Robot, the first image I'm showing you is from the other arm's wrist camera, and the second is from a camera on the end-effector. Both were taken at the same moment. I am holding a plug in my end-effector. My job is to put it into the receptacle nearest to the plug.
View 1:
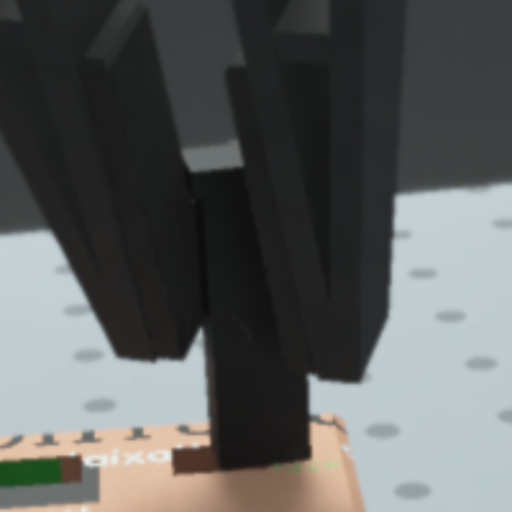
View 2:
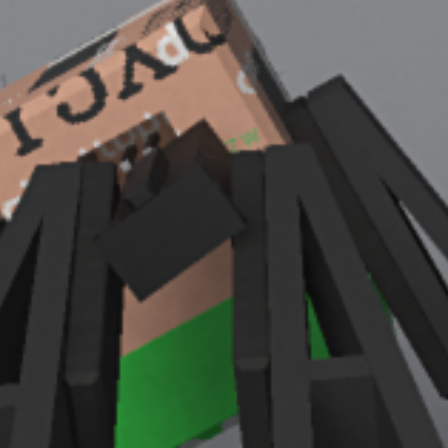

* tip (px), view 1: [260, 455]
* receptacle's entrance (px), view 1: [220, 458]
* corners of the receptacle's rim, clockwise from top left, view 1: [170, 448], [266, 441], [270, 468], [172, 475]
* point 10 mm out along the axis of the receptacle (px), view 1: [212, 337]
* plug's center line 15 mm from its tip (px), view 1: [251, 268]
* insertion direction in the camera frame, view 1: [0.06, 0.88, 0.46]
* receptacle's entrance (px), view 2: [135, 162]
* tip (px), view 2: [184, 168]
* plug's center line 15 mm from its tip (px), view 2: [175, 208]
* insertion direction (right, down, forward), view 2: [-0.04, -0.15, 0.99]
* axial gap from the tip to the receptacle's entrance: 0.001 m
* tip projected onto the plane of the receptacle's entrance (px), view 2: [184, 166]
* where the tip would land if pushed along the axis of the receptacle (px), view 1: [261, 466]

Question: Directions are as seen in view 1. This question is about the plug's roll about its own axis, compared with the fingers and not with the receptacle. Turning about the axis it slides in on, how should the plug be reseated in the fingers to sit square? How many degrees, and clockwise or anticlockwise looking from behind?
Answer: 32 degrees clockwise

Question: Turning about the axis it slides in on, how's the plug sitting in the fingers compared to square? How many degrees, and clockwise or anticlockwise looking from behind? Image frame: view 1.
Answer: 32 degrees anticlockwise

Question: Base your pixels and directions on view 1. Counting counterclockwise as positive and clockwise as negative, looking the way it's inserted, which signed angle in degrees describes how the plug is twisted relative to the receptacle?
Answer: 7°

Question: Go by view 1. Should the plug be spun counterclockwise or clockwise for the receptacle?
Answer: Clockwise

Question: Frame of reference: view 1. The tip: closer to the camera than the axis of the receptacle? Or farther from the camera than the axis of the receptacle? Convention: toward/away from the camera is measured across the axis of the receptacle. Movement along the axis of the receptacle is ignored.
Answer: closer

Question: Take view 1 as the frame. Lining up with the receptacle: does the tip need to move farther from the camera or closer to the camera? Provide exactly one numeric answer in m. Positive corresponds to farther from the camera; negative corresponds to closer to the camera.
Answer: +0.002

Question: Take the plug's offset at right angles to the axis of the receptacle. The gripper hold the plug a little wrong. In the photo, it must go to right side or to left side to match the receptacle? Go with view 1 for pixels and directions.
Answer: Left side

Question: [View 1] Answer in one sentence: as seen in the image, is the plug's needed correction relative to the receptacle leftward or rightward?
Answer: Its needed correction is leftward.
